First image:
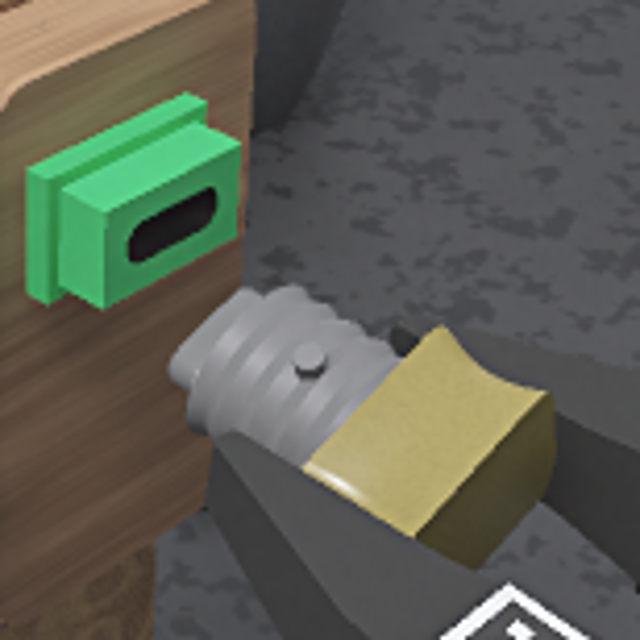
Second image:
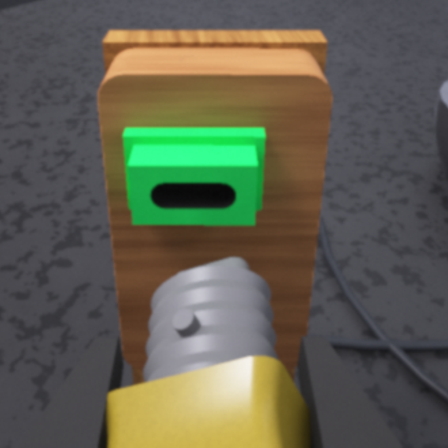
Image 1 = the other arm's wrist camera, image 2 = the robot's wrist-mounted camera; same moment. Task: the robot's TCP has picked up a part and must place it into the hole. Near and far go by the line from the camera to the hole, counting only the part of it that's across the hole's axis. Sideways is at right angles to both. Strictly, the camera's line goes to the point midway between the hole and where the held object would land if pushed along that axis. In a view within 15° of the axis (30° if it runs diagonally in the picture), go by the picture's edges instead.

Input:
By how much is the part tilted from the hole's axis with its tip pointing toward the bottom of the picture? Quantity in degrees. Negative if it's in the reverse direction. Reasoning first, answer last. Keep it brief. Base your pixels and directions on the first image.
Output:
Tip at (209, 333)
30 mm back along its center line: (400, 464)
If it were straight, that would be at (404, 440)
The difference has a component of 22.7 px toward the bottom of the picture
At about 8.67 px/mm, that's 22.7 / 8.67 = 2.6 mm
Its back end leans asin(2.6 / 30) = 5° that way, so its tip points toward the top of the picture
Answer: -5
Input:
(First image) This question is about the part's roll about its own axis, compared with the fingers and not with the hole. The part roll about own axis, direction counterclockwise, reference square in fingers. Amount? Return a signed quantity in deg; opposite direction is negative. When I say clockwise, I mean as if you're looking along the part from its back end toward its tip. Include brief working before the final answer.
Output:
Across its tip, its midline runs from (169, 373) to (248, 293)
Square in the fingers, that would run from (168, 357) to (248, 309)
So it's rolled about 23° counterclockwise
Answer: +23
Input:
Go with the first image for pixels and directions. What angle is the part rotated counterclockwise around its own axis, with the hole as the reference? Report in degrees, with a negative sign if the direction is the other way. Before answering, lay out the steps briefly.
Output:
Across its tip, its midline runs from (169, 373) to (248, 293)
Matched to the hole, that would run from (168, 357) to (248, 309)
So it's rolled about 23° counterclockwise
Answer: +23
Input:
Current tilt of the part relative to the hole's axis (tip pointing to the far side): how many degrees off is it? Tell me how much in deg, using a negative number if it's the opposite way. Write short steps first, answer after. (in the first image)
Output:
Tip at (209, 333)
30 mm back along its center line: (400, 464)
If it were straight, that would be at (404, 440)
The difference has a component of 9.8 px to the far side
At about 3.96 px/mm, that's 9.8 / 3.96 = 2.5 mm
Its back end leans asin(2.5 / 30) = 5° that way, so its tip points to the near side
Answer: -5
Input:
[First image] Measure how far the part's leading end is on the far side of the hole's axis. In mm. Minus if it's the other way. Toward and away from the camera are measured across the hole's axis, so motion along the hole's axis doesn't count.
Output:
+12.5
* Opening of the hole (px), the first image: (173, 225)
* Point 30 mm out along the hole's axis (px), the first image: (370, 326)
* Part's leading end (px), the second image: (210, 273)
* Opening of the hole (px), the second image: (193, 196)
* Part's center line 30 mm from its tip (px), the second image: (210, 438)
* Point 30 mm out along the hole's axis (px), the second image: (185, 322)
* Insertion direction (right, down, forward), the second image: [0.01, -0.42, 0.91]
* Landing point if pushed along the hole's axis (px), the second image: (210, 260)
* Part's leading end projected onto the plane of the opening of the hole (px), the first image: (187, 321)
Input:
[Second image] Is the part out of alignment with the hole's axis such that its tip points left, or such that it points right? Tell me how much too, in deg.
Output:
Left, 1°
